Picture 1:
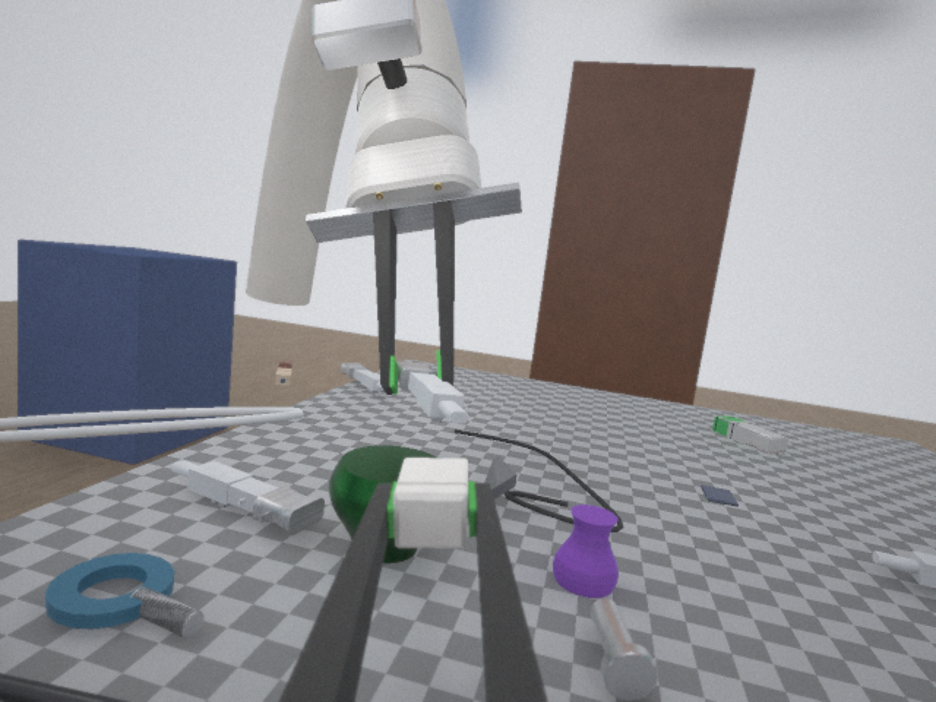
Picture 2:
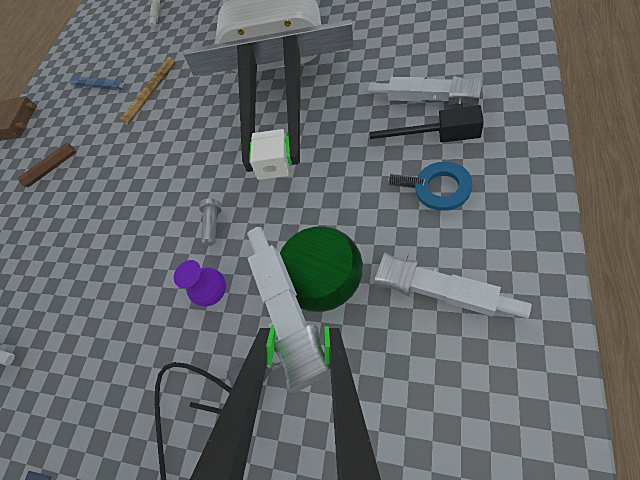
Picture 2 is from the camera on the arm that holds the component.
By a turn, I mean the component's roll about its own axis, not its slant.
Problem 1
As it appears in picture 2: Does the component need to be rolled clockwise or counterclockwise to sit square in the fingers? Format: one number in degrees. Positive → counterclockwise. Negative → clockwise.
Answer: -18
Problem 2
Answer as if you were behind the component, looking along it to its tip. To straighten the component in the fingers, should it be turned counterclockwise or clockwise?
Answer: Clockwise
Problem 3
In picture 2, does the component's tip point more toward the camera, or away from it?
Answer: Away
